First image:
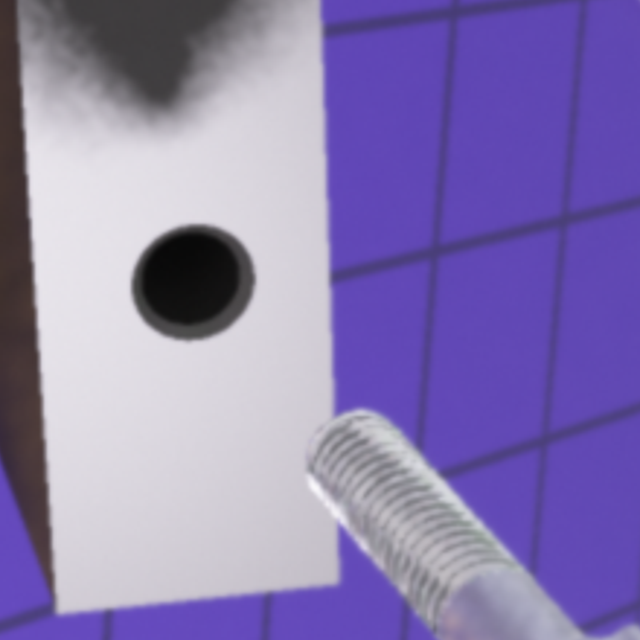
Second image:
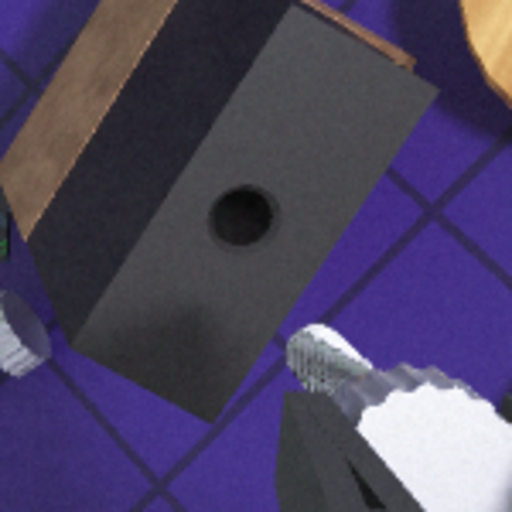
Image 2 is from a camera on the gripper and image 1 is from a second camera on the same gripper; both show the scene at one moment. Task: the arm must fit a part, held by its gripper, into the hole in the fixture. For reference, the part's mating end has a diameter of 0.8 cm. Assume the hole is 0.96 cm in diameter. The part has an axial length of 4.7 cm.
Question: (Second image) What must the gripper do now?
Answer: Swing the part's tail end 4.1° to the right and 9.1° toward the bottom of the picture, pivoting on its leading end. Move the part 3.3 mm to the right and 1.9 mm toward the top of the picture. Then push it straight in.
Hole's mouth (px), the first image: (193, 282)
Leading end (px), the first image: (350, 453)
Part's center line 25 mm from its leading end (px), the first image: (502, 629)
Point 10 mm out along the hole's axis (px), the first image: (218, 322)
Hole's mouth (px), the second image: (244, 220)
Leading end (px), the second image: (314, 353)
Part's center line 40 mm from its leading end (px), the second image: (408, 452)
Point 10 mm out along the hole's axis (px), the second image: (262, 242)
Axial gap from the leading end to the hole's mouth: 46.1 mm
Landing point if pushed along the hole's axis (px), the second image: (223, 231)
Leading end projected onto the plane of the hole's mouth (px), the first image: (211, 248)

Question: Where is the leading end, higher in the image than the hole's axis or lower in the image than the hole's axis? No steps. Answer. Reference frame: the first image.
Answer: Higher

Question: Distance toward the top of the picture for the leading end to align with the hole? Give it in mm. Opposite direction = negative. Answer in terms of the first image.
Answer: -3.4
